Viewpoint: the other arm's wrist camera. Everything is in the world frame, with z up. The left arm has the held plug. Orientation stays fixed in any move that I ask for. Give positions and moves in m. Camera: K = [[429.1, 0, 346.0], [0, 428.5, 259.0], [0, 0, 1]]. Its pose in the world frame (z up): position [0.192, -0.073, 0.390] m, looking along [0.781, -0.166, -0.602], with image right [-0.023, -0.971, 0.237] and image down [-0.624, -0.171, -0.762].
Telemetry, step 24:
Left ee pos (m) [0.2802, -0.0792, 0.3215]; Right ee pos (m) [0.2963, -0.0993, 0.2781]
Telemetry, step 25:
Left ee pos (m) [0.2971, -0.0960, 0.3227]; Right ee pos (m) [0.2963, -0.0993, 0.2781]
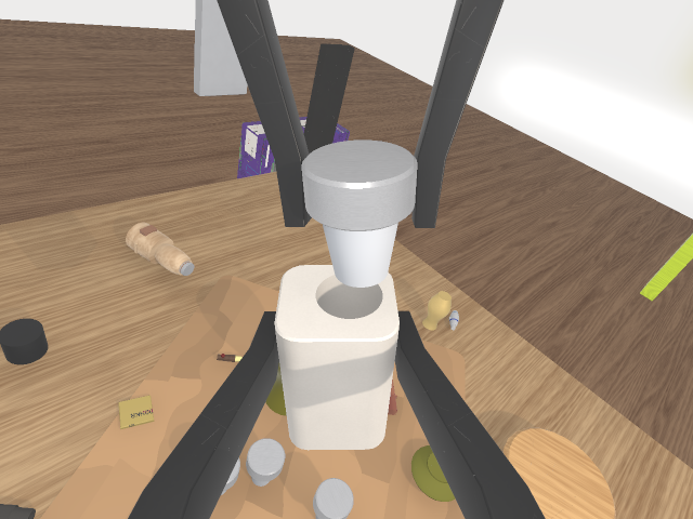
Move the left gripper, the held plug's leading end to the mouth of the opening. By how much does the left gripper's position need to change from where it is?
[0.0019, 0.0007, -0.0126]
